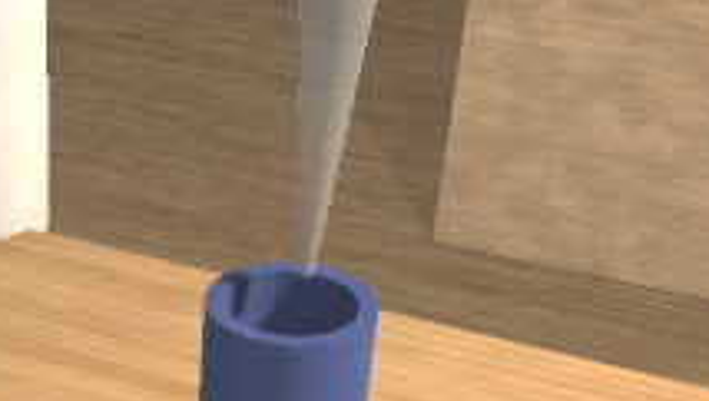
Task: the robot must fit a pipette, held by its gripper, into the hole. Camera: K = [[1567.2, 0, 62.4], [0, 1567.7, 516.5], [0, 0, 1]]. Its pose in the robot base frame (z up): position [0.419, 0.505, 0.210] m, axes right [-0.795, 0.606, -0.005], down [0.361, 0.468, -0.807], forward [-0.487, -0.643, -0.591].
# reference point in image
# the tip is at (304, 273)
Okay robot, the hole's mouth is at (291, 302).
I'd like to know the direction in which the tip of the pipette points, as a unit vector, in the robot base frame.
[0.06, 0.02, -1.00]

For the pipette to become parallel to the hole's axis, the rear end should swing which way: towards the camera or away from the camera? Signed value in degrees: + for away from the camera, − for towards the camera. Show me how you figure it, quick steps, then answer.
Tip at (304, 273)
30 mm back along its center line: (330, 62)
If it were straight, that would be at (324, 66)
The difference has a component of 4.5 px away from the camera
At about 2.72 px/mm, that's 4.5 / 2.72 = 1.7 mm
Its rear end leans asin(1.7 / 30) = 3° that way, so its tip points towards the camera
=> -3

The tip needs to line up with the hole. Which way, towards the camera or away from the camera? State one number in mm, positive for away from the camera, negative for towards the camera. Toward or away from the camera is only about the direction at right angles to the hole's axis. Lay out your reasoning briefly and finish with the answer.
Tip at (304, 273), hole at (291, 302)
Gap along the axis ≈ 2.1 mm
Pushed straight in, it lands at (303, 286)
Its miss has a component of 16.5 px away from the camera
Scale that way ≈ 3.35 px/mm
Offset = 16.5 / 3.35 = 4.9 mm
=> -4.9

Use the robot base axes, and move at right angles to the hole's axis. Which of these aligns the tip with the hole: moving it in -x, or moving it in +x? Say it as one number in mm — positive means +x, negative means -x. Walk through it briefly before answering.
Move right ≈ -1.5 mm, along [-0.69, 0.73, 0.00]
Move away from the camera ≈ -4.9 mm, along [-0.73, -0.69, 0.00]
x: -1.5 × -0.69 + -4.9 × -0.73 = 4.6 mm
=> 4.6

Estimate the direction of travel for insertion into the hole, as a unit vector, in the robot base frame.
[0.00, 0.00, -1.00]
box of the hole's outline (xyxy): [223, 271, 359, 335]
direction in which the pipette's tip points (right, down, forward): [-0.03, 0.84, 0.55]
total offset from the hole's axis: 5.1 mm
